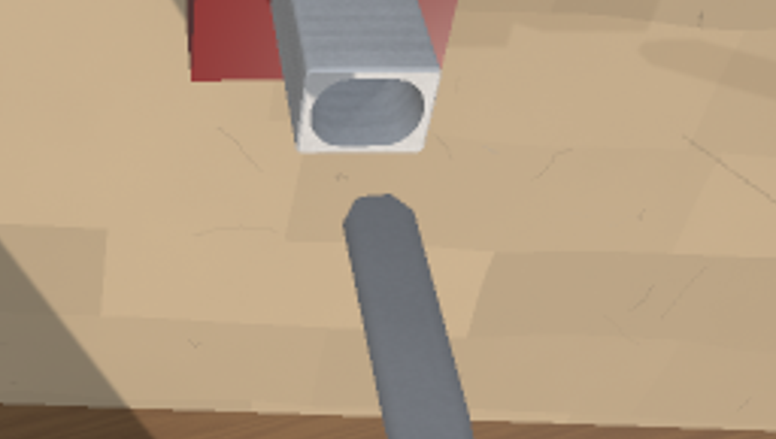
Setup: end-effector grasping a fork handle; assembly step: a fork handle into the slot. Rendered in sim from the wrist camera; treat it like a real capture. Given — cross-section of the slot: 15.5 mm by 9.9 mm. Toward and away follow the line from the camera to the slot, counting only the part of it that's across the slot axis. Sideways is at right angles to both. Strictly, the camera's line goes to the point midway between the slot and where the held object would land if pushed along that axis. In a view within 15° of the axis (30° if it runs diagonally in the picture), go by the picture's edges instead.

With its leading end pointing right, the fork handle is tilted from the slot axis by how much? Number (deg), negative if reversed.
0
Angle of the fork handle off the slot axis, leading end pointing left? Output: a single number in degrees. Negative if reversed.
0
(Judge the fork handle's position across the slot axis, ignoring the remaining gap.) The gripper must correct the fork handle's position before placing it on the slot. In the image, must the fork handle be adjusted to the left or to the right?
To the right
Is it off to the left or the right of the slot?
left
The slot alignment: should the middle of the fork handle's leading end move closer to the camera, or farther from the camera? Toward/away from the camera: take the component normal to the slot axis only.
closer
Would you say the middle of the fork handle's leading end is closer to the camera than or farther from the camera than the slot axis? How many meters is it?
0.006 m farther
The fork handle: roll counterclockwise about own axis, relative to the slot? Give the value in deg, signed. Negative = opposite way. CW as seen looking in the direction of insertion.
6
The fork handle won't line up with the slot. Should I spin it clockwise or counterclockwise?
Spin it 6° clockwise.
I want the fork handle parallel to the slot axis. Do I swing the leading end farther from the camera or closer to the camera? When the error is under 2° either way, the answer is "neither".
neither
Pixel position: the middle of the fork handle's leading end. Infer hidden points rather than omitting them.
(374, 202)
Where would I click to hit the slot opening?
(367, 113)
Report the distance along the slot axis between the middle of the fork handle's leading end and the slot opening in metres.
0.012 m
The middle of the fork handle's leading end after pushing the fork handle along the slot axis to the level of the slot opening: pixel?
(362, 152)
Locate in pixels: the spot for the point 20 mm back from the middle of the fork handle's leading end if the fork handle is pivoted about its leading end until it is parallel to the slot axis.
(397, 301)
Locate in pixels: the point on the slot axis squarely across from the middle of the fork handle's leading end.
(379, 163)
